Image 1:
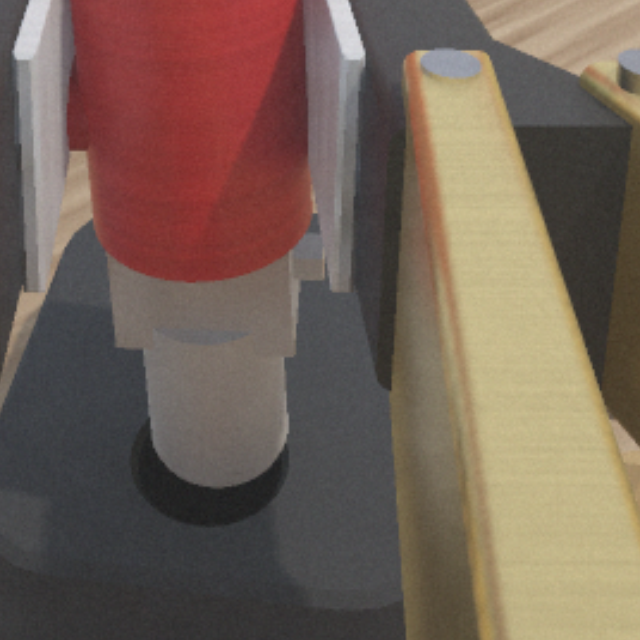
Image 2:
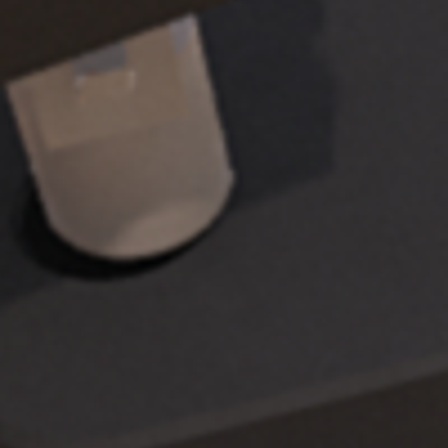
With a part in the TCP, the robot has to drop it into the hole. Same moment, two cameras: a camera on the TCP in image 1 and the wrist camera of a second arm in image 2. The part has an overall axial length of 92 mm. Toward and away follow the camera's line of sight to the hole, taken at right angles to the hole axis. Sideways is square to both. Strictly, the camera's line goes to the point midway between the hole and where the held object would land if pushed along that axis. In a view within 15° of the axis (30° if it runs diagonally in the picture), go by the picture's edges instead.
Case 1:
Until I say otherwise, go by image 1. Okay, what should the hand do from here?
Swing the part's top 2 degrees right, pivoting on its tip. Shift the part 1 mm left and 2 mm to the near side. Then slide it straight in.
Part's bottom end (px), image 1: [219, 431]
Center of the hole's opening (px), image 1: [209, 455]
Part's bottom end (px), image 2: [140, 194]
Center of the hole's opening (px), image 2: [116, 203]
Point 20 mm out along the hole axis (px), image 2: [71, 43]
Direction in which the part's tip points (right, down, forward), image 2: [0.00, 0.71, 0.70]
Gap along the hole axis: 1 mm
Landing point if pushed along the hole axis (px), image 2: [143, 205]
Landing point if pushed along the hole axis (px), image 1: [220, 440]
